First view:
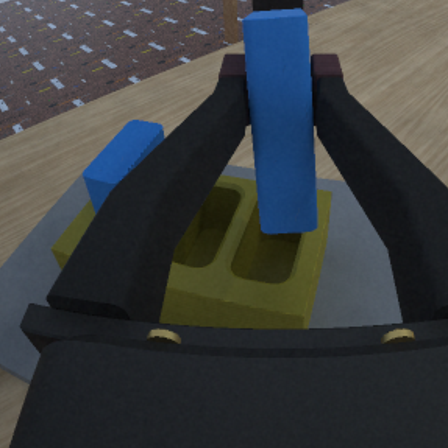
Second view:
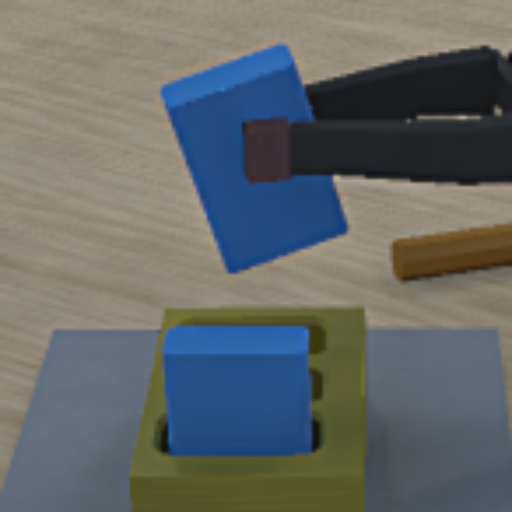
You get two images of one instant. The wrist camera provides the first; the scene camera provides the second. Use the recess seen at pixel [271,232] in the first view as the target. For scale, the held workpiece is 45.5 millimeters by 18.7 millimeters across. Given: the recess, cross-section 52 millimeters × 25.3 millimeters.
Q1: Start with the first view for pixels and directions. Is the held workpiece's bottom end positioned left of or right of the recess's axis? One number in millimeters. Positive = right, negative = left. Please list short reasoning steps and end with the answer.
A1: Bottom at [288, 201], recess at [271, 232]
Gap along the axis ≈ 32.3 mm
Pushed straight in, it lands at [287, 256]
Its miss has a component of 16.0 px right
Scale that way ≈ 2.36 px/mm
Offset = 16.0 / 2.36 = 6.8 mm
Answer: 6.8

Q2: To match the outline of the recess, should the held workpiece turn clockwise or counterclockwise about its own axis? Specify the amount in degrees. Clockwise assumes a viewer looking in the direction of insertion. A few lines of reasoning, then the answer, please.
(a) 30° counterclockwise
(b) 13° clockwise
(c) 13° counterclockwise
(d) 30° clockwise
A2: Across its bottom, its midline runs from [263, 202] to [314, 199]
Matched to the recess, that would run from [264, 200] to [314, 202]
So it's rolled about 13° counterclockwise
Answer: b

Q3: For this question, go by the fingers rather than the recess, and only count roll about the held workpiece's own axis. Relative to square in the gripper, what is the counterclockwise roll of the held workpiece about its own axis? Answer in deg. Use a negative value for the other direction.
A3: -1

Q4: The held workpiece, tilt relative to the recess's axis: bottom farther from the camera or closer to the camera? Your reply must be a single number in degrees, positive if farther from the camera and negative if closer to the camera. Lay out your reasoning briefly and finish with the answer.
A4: If it were straight, the held workpiece would be seen about 47° from end-on
It's seen about 62° from end-on
Its top leans 62 - 47 = 15° farther from the camera, so its bottom points closer to the camera
Answer: -15

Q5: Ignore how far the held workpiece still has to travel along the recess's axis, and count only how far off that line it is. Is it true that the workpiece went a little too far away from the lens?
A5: No

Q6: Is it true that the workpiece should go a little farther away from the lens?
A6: Yes

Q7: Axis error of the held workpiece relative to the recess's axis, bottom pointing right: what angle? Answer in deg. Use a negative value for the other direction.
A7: 4

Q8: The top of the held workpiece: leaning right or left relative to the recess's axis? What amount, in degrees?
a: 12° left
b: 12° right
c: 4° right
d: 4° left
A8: d
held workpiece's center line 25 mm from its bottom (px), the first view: [284, 138]
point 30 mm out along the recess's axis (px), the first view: [271, 181]
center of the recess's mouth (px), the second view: [252, 335]
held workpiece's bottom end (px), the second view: [284, 241]
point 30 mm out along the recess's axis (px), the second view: [249, 260]
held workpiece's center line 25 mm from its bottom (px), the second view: [264, 183]
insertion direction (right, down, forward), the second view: [0.00, 0.88, 0.48]
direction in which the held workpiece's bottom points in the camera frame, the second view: [0.25, 0.78, 0.57]
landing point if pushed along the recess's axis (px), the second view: [287, 322]
